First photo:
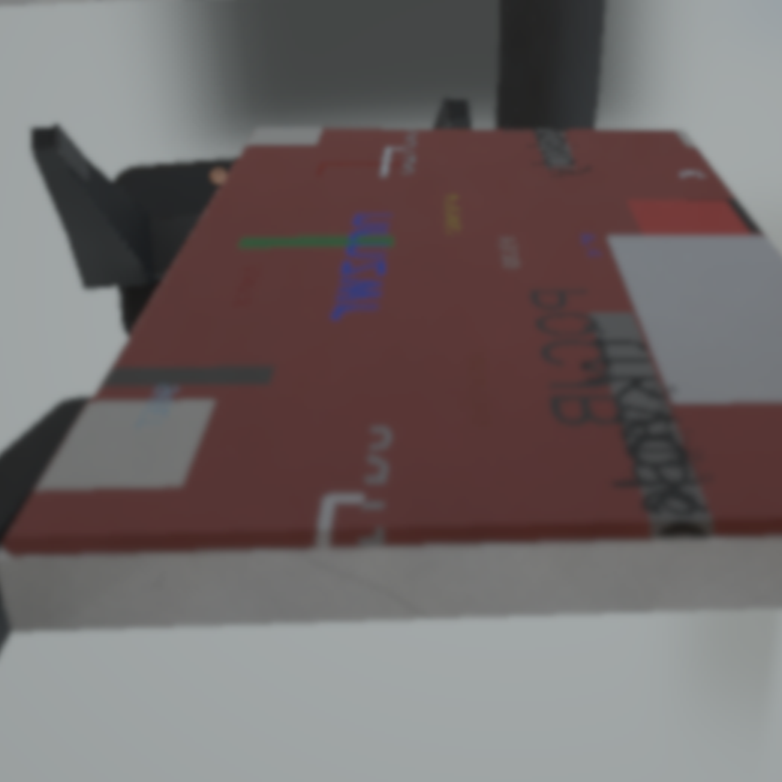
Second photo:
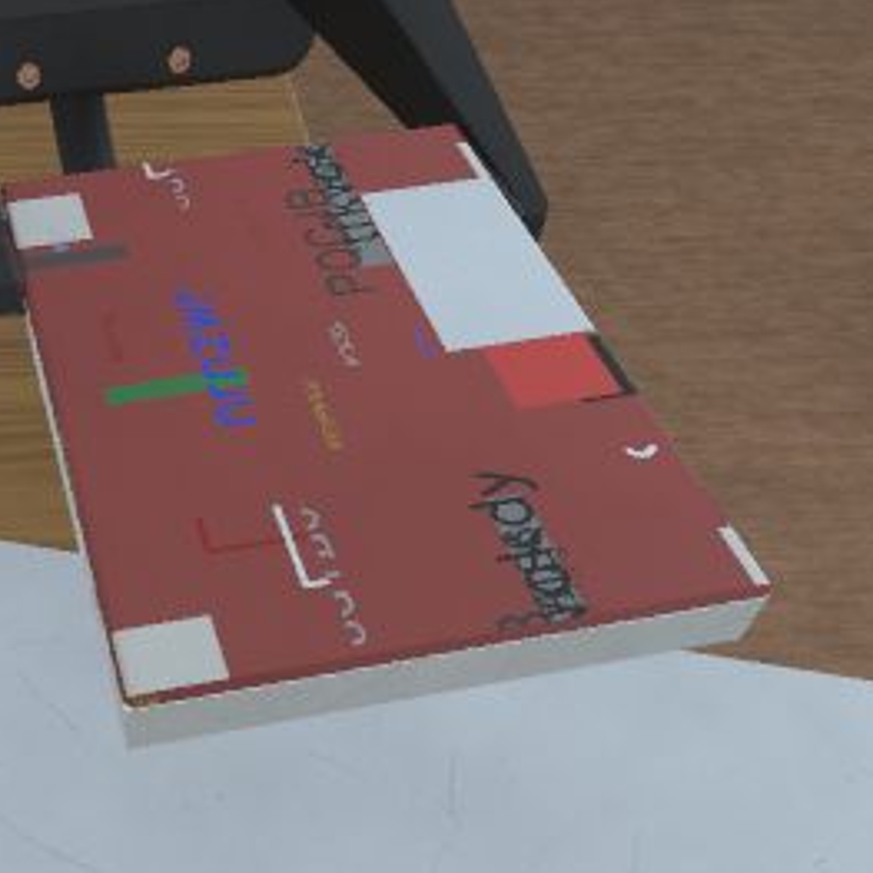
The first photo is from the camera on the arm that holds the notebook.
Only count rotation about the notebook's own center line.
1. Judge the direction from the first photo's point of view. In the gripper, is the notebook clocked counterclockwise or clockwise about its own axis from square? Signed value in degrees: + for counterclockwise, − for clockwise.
-1.9
